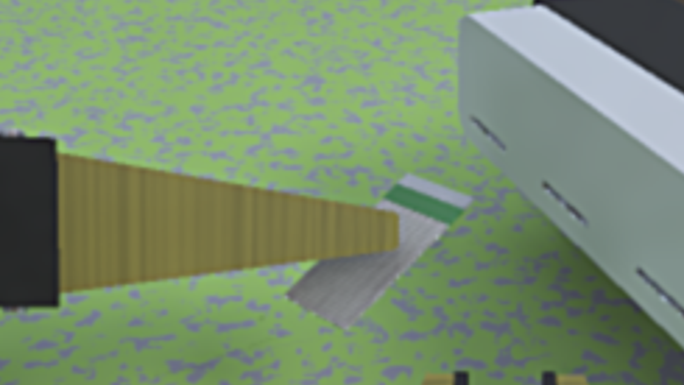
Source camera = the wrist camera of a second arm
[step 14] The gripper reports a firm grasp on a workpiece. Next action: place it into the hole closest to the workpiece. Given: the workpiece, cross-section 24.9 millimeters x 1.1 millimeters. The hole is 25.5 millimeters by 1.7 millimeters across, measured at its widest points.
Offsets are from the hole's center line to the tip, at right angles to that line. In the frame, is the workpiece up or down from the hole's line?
It's up from the line in the frame.

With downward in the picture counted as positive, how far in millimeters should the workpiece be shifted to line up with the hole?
+10 mm

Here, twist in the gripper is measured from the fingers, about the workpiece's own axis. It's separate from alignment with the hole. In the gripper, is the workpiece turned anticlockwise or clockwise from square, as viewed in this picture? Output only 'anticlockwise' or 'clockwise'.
clockwise

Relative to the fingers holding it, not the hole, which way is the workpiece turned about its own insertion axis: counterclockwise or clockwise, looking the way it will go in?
Clockwise

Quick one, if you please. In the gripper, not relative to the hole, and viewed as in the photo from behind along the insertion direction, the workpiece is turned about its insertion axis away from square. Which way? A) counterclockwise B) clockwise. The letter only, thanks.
B

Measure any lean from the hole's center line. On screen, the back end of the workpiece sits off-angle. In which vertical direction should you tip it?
Up

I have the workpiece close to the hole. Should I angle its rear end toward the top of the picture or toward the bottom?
Top

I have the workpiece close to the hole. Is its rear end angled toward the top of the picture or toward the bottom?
Bottom

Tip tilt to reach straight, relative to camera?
8° toward the camera.
